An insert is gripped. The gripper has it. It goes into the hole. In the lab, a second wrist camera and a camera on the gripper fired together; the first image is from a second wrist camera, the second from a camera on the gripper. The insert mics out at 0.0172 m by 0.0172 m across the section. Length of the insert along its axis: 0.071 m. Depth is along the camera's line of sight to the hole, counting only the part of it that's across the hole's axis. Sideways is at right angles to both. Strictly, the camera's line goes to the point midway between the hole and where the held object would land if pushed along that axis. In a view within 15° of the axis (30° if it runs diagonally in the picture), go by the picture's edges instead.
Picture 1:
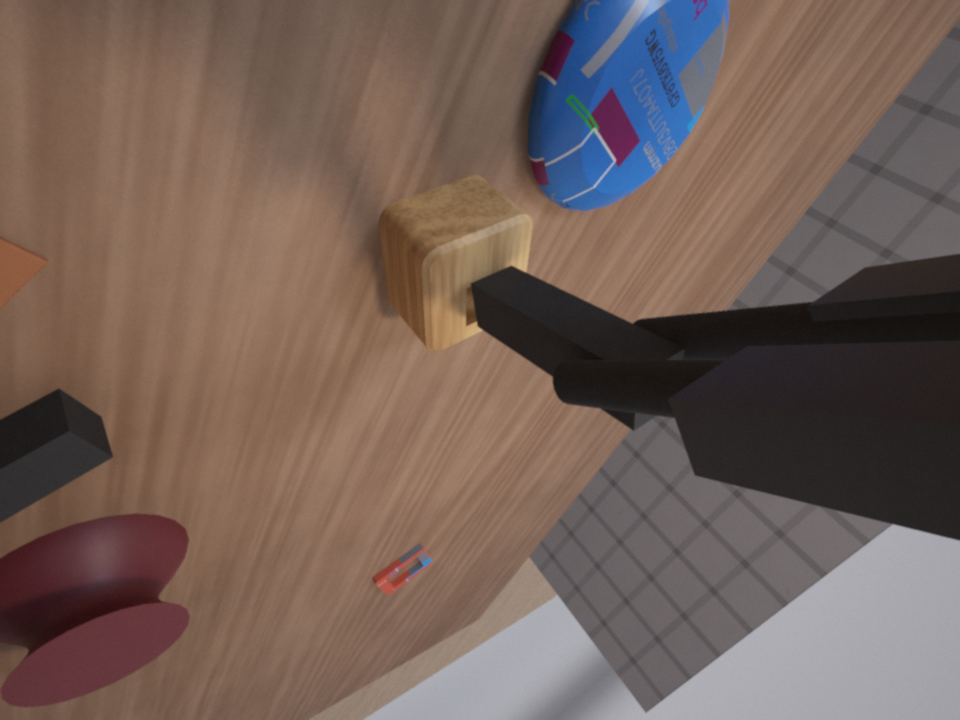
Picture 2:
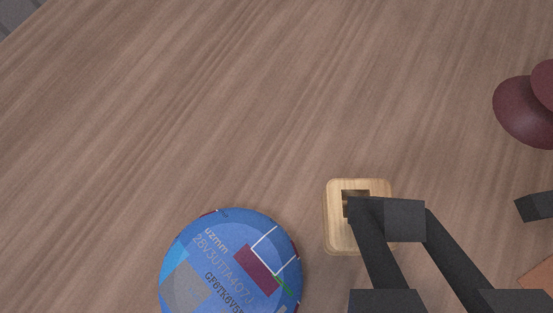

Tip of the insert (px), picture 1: [494, 296]
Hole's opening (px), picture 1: [487, 298]
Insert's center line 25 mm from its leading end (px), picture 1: [540, 322]
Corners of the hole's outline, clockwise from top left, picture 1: [466, 288], [510, 268], [506, 307], [465, 326]
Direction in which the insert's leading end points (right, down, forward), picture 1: [-0.56, -0.42, 0.71]
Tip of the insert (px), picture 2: [360, 209]
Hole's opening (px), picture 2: [356, 203]
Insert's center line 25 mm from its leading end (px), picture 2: [372, 212]
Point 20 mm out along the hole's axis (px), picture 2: [364, 195]
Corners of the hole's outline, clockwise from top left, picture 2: [341, 189], [369, 189], [372, 217], [343, 217]
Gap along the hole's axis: 4.9 mm
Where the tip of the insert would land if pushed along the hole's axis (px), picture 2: [359, 211]
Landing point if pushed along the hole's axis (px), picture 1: [486, 288]
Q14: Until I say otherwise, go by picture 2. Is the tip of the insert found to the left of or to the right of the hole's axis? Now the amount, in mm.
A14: Right, 1.1 mm
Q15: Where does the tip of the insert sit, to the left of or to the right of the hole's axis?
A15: Right
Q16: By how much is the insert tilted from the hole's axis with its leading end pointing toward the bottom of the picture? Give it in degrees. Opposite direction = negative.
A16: -17
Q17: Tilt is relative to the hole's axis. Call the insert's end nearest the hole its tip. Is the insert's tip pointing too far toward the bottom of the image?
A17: No
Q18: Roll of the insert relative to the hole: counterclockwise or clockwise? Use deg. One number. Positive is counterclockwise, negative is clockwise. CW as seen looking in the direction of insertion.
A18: 0
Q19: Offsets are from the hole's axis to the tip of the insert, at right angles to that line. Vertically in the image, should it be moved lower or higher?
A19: Higher
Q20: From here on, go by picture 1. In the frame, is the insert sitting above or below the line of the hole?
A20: Above
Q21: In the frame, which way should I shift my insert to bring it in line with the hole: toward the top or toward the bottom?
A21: bottom
